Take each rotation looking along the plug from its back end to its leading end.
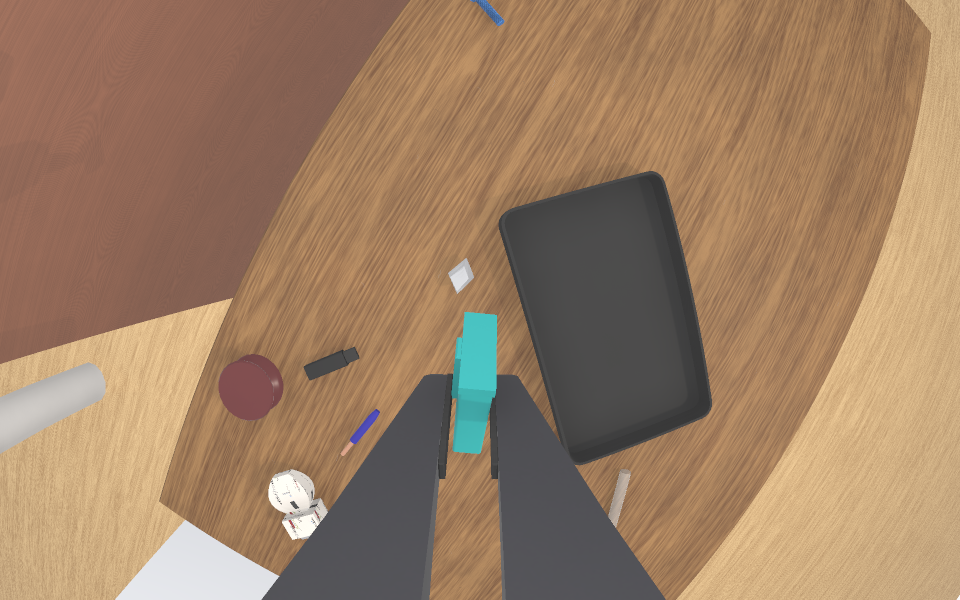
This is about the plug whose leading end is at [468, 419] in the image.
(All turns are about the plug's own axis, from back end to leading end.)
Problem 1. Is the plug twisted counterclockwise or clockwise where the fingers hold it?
clockwise
